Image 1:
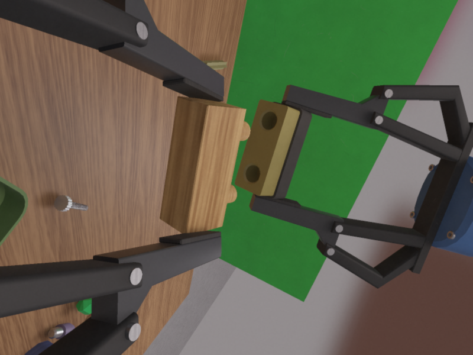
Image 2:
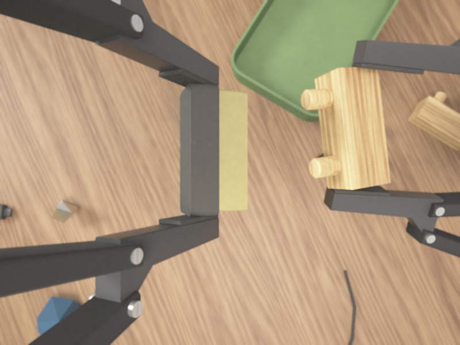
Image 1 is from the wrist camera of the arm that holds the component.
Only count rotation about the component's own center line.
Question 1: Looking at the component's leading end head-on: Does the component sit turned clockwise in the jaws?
no
